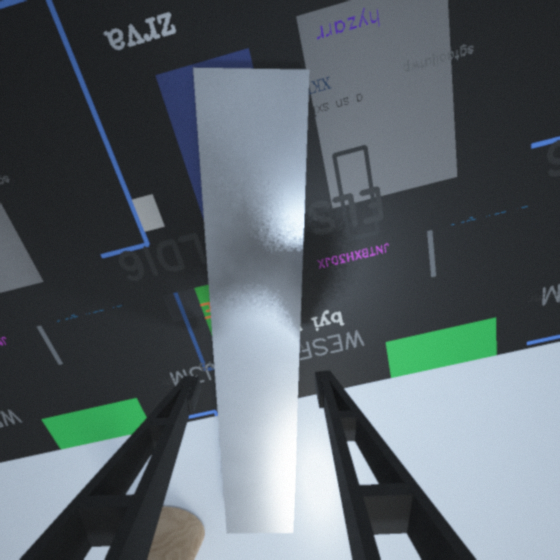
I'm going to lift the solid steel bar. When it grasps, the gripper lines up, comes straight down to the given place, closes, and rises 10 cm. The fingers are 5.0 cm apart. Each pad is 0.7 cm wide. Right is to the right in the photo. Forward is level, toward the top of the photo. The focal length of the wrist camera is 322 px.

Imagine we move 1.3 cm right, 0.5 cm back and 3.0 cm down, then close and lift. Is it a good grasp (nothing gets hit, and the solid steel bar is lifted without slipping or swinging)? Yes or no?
No

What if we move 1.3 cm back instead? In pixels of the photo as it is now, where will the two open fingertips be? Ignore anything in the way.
[203, 406] and [313, 402]
